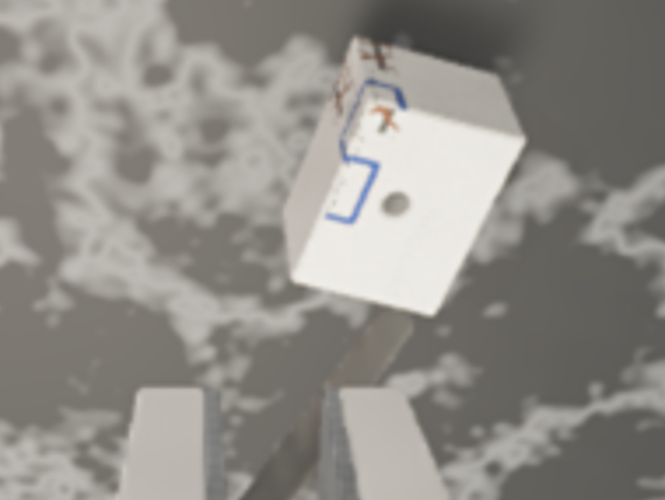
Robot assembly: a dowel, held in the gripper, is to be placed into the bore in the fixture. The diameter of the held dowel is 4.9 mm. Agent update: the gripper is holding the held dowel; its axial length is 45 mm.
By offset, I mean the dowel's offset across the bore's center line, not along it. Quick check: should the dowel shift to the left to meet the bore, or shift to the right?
It should shift to the right.
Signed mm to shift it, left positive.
-4 mm
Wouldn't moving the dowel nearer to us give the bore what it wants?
No
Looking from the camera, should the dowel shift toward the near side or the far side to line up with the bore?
Far side
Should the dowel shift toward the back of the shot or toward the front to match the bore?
Toward the back
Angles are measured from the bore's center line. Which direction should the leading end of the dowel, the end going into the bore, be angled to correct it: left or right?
left
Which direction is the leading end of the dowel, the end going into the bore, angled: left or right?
right
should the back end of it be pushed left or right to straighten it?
right
